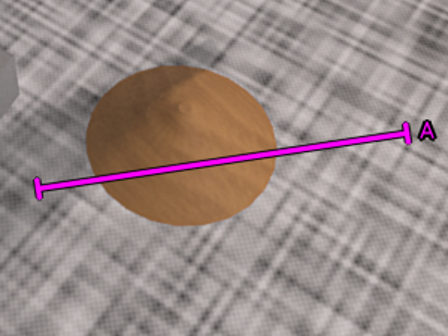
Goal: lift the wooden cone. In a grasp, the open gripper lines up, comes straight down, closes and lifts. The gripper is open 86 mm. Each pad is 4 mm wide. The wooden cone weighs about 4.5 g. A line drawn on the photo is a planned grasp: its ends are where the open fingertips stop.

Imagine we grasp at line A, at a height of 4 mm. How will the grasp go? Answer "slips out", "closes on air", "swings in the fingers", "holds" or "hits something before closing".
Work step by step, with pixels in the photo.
Open fingertips: (38, 188) and (406, 133)
Way in: clear.
The fingers overlap it by 6 mm from their tips.
They meet a corner or a slope.
That's too steep for friction to hold.
Answer: slips out
